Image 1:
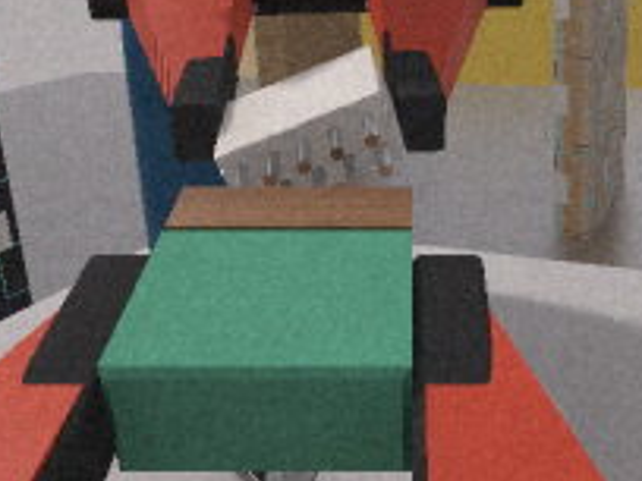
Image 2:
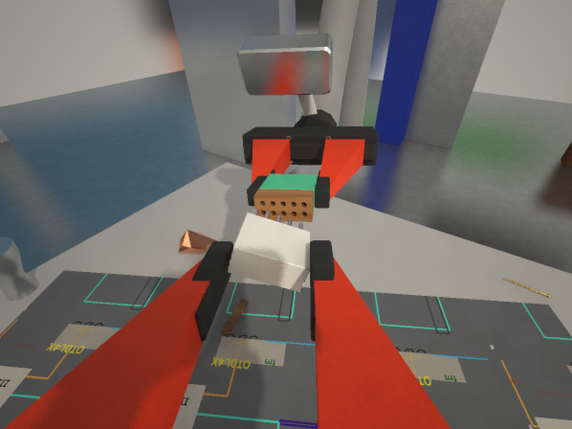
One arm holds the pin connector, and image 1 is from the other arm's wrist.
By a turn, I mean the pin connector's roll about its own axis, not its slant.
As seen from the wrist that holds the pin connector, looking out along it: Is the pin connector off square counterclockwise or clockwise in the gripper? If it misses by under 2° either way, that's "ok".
Clockwise
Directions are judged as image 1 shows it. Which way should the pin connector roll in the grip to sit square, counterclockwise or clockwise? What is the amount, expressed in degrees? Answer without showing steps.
Clockwise, 21°
